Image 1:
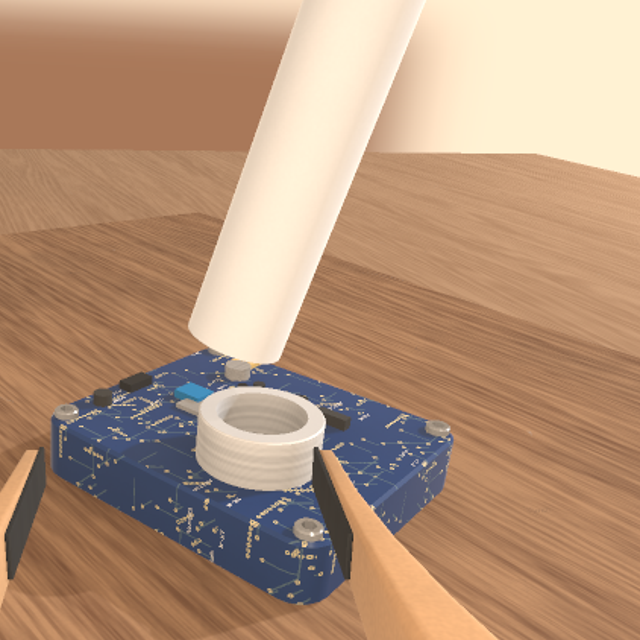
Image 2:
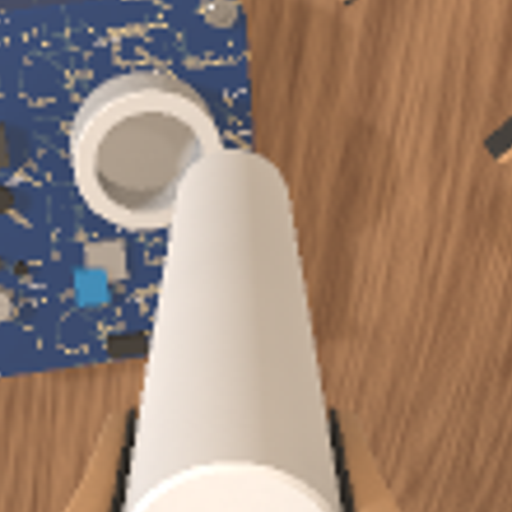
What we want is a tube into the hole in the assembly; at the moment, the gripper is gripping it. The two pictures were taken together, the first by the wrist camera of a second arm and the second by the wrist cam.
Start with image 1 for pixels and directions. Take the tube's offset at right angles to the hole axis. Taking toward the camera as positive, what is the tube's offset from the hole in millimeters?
11 mm

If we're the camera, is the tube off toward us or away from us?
toward us

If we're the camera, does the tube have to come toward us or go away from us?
away from us

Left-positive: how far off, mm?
8 mm

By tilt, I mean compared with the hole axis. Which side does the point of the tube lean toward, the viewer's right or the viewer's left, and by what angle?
The viewer's left, 15°

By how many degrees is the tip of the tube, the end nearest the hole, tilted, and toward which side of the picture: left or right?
15° to the left

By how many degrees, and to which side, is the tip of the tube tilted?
15° to the left
